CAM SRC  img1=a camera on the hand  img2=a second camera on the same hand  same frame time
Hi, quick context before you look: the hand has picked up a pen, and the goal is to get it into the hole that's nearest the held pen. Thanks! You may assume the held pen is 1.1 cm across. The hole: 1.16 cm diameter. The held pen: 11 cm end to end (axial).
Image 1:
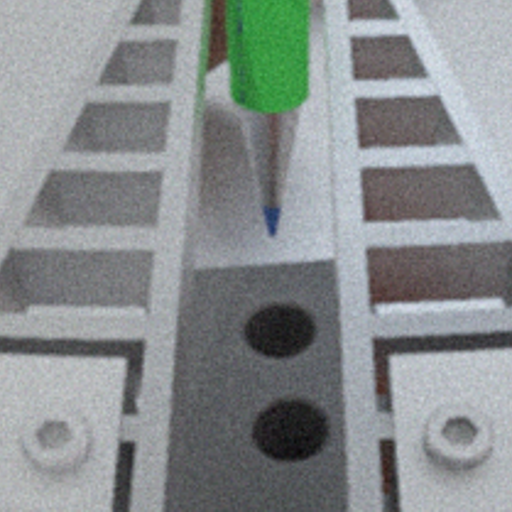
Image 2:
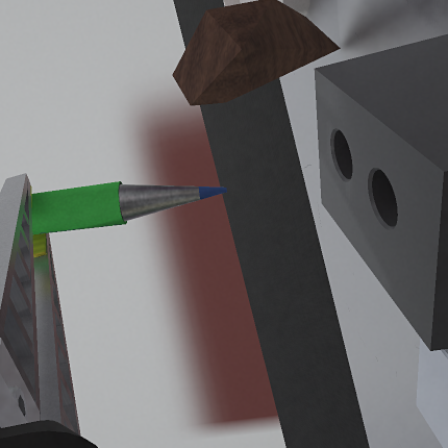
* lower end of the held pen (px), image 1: (272, 235)
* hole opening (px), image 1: (279, 328)
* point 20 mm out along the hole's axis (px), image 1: (276, 248)
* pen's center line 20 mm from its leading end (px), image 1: (270, 121)
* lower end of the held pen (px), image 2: (226, 189)
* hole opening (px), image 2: (341, 155)
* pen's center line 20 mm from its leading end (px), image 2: (142, 200)
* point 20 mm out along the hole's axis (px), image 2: (250, 175)
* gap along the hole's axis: 26.2 mm
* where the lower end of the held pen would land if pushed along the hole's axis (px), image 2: (346, 163)
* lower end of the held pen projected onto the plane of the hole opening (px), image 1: (276, 343)

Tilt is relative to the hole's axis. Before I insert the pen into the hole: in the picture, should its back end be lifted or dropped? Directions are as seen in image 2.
Dropped

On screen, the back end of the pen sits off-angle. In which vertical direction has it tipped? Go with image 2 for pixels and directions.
Up

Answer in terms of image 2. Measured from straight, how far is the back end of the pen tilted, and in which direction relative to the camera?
6°, away from the camera

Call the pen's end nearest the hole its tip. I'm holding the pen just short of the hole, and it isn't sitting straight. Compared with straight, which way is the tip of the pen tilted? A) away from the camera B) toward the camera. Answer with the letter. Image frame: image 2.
B

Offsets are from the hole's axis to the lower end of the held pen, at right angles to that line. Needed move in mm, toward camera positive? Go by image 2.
-2.3 mm

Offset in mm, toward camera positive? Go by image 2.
2.3 mm

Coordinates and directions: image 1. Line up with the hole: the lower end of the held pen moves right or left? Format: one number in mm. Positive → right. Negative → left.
0.5

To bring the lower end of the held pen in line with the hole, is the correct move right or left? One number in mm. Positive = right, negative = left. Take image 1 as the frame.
0.5
